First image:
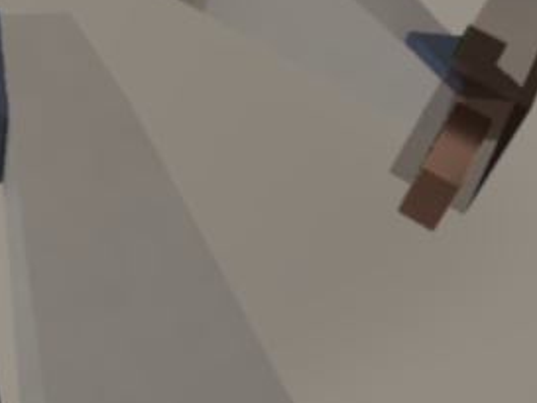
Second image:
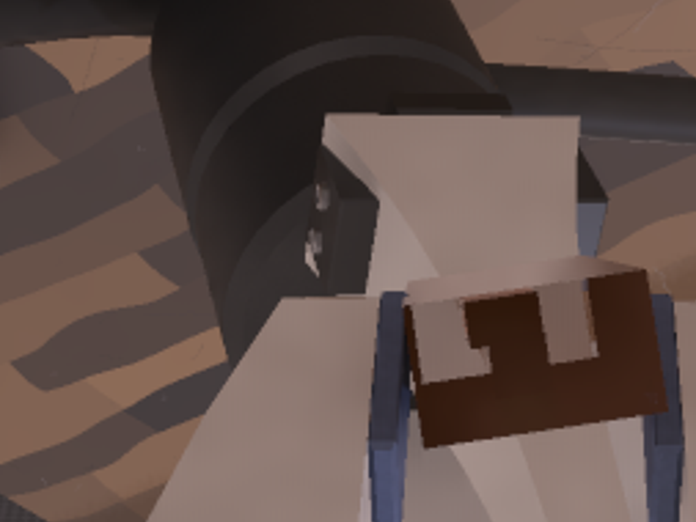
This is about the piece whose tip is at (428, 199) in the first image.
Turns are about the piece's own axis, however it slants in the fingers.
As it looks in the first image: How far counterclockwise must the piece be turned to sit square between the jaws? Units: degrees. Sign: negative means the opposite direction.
9
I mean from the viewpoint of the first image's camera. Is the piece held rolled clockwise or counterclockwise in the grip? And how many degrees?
9 deg clockwise
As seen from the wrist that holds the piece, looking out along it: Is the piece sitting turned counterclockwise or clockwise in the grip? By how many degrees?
9 deg counterclockwise
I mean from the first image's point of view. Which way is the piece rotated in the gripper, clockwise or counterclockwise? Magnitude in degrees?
9 deg clockwise
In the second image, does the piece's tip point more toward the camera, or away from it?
Away
